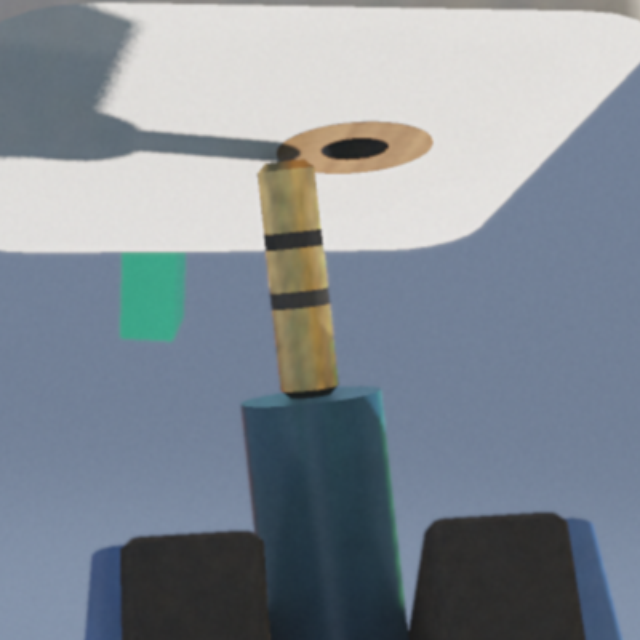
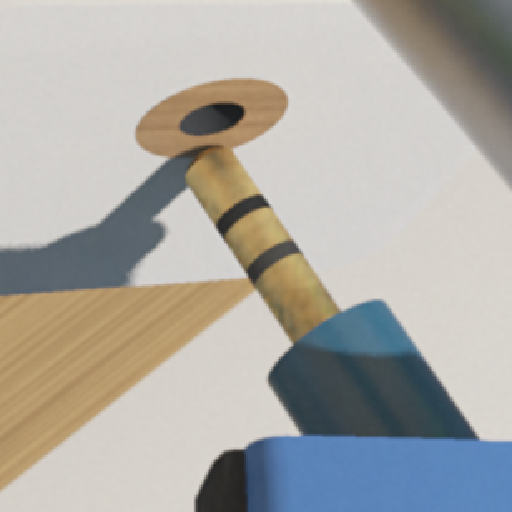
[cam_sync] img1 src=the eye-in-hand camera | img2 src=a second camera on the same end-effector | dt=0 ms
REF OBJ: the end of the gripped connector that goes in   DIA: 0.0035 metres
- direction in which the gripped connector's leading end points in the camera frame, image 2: [-0.54, -0.73, 0.42]
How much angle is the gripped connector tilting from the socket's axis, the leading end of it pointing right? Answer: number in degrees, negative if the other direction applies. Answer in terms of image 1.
-2
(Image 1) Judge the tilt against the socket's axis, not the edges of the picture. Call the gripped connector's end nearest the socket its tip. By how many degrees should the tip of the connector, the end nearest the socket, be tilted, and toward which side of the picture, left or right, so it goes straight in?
2° to the right
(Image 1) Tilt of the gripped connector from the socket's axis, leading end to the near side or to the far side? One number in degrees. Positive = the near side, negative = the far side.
18
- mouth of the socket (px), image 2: (212, 118)
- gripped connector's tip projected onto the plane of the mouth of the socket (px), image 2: (202, 152)
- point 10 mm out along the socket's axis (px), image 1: (368, 311)
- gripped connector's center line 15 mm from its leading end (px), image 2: (336, 357)
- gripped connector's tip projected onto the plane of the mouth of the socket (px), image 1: (284, 153)
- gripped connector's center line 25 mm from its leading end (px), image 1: (331, 583)
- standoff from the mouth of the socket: 0.5 mm
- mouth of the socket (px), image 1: (354, 148)
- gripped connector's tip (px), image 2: (204, 159)
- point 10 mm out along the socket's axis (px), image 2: (252, 269)
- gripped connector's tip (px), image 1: (284, 161)
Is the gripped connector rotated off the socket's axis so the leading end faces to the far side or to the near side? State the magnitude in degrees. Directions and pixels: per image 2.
near side, 2°
